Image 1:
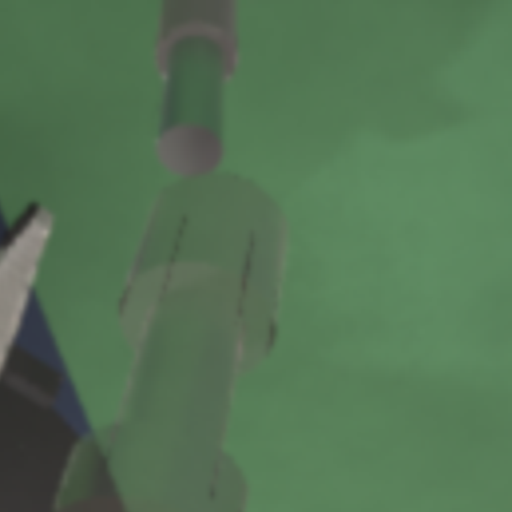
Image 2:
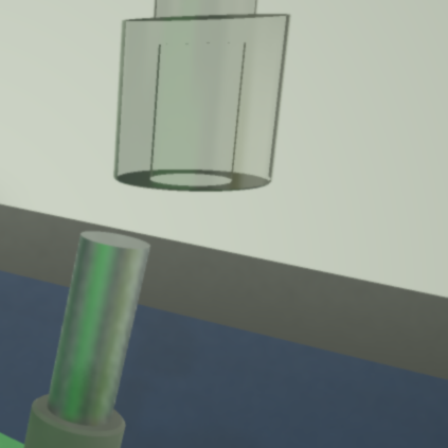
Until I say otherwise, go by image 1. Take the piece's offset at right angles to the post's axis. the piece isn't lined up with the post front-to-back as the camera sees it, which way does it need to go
forward, toward the camera
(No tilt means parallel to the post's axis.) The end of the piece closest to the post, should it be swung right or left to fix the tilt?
It should be swung left.
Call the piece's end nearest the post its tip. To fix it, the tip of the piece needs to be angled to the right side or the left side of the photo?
It needs to be angled to the left side.
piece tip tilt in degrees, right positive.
7
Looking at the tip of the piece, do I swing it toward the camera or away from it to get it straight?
Toward
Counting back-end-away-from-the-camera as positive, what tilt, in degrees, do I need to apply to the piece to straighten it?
5 degrees
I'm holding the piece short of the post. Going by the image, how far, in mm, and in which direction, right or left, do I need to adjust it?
5.1 mm, left
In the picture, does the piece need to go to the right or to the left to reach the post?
It needs to go to the left.
